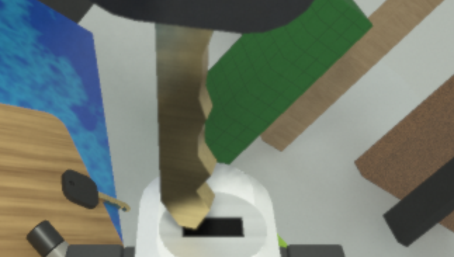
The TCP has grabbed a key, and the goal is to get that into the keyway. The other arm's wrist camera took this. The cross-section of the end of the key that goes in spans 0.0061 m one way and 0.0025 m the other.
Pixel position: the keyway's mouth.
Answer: (212, 227)
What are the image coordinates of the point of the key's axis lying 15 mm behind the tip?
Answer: (190, 105)
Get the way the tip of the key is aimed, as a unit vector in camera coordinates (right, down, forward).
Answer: [0.00, 0.85, 0.53]
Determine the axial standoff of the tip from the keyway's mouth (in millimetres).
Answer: 1.2
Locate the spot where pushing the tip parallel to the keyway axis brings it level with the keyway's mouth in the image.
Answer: (190, 227)
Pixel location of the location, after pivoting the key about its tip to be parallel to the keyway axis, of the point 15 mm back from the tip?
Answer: (190, 105)
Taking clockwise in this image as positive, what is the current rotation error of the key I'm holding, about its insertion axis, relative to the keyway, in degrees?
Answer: +15°
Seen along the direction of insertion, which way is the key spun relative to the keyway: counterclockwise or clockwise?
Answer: It's spun clockwise.
